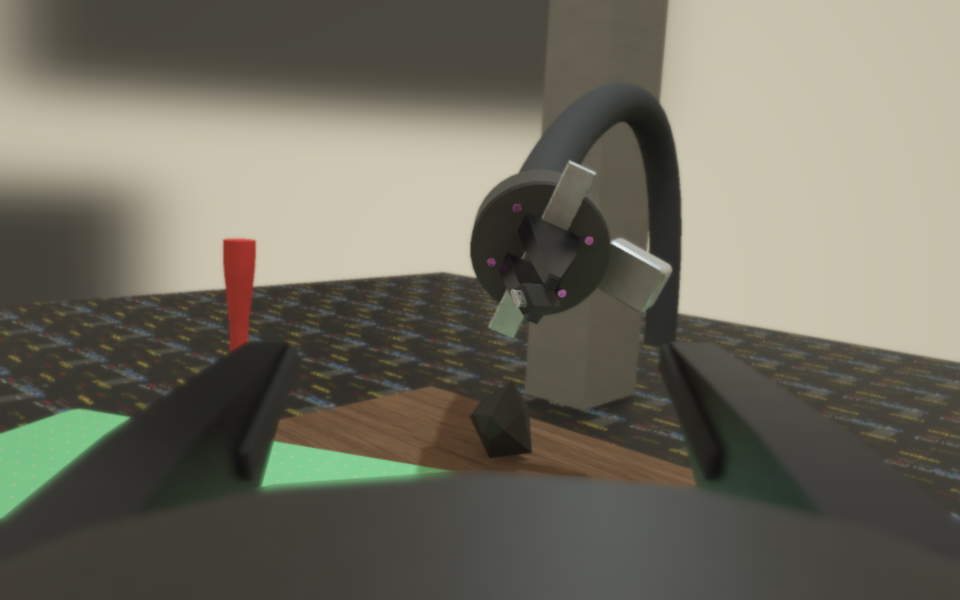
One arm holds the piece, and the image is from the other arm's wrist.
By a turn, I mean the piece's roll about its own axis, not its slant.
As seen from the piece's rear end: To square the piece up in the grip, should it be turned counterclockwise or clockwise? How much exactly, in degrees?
Clockwise, 31.5 deg
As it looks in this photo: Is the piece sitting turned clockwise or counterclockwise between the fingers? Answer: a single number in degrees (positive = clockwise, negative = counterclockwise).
31.5
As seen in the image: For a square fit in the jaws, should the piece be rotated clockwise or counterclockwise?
Counterclockwise
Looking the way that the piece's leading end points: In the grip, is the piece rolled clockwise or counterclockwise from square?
Counterclockwise
